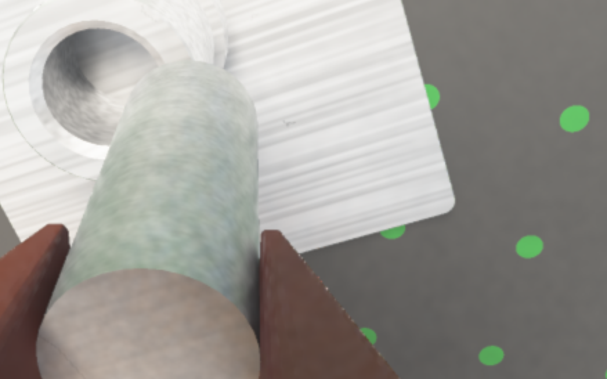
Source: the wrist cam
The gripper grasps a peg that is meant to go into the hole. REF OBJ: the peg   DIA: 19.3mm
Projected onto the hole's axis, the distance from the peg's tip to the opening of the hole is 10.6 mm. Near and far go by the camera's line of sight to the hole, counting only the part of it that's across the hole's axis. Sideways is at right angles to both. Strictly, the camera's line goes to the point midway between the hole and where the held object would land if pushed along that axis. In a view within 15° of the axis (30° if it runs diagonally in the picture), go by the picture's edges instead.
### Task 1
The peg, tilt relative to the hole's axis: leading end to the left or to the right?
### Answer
Left
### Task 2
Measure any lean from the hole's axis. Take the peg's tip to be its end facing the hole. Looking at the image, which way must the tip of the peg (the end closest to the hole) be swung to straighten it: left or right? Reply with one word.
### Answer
right
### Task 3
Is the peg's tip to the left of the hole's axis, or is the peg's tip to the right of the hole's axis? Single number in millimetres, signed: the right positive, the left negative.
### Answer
14.1
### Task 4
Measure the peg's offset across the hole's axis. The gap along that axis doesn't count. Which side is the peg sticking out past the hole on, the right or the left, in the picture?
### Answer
right
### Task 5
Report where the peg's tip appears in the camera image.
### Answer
(190, 124)
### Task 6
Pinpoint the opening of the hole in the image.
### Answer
(101, 92)
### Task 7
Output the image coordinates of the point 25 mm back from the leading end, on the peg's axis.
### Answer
(175, 209)
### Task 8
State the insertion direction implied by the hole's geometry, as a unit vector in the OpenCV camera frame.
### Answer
[0.06, -0.46, 0.89]
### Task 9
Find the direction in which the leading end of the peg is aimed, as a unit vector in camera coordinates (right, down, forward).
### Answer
[0.03, -0.47, 0.88]
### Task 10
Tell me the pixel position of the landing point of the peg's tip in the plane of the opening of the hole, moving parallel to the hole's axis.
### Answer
(198, 98)
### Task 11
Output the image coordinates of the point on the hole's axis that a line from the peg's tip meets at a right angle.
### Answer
(85, 117)
